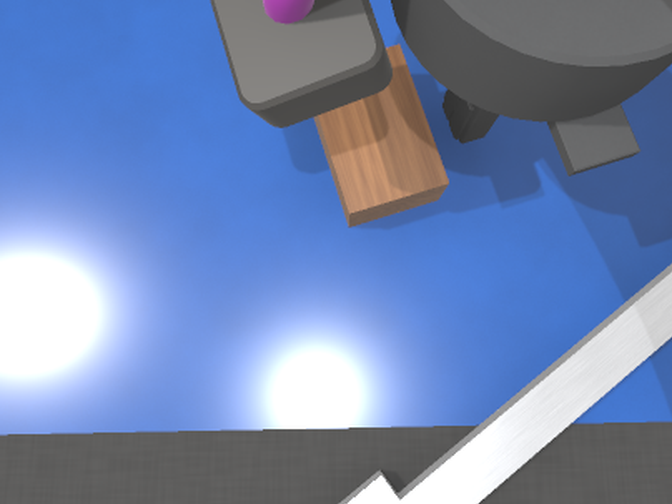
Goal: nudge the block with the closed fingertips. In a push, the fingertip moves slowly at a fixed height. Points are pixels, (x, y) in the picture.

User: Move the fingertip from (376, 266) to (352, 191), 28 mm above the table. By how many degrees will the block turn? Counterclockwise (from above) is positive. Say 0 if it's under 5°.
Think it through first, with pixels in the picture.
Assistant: In the picture, it goes mostly up.
The center of mass is at (373, 138). Projected to the push's height, it's at (374, 129).
The push's line passes left of the center of mass.
Pushing up, left of the center of mass, turns it clockwise.
Answer: -13
